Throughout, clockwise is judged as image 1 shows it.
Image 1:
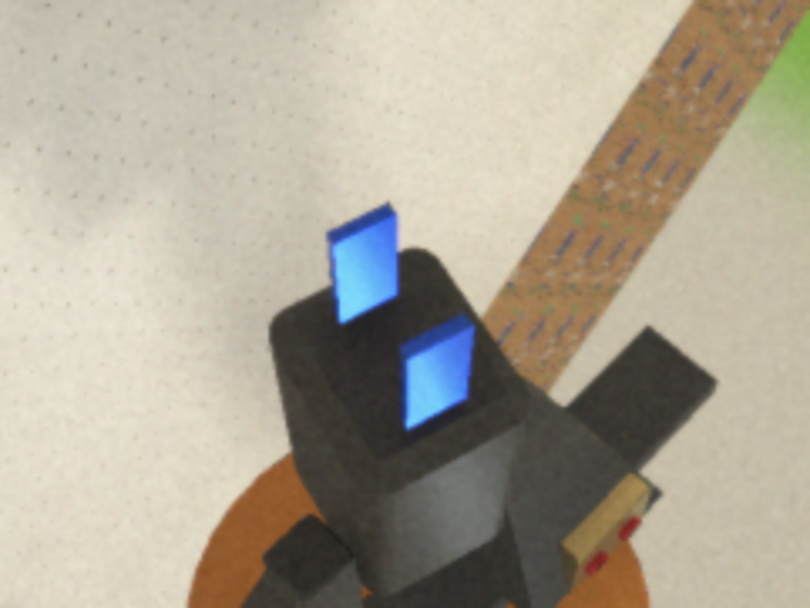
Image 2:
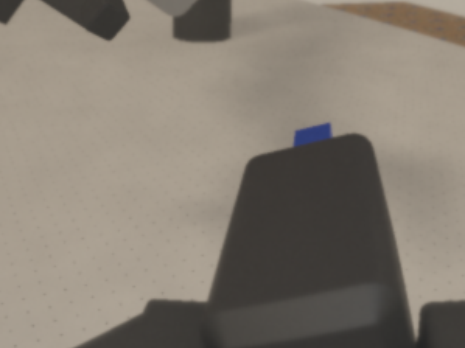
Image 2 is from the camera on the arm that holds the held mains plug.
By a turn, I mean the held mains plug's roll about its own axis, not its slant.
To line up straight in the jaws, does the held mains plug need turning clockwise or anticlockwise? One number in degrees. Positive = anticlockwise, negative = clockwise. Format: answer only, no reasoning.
14
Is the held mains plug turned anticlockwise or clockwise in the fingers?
Clockwise
